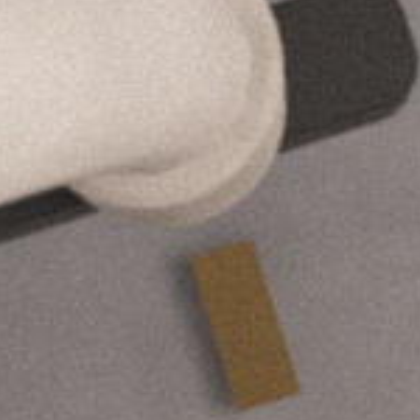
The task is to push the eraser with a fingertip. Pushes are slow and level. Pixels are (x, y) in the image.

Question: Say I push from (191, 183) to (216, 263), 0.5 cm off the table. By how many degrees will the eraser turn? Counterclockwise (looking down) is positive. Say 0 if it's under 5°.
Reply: 0
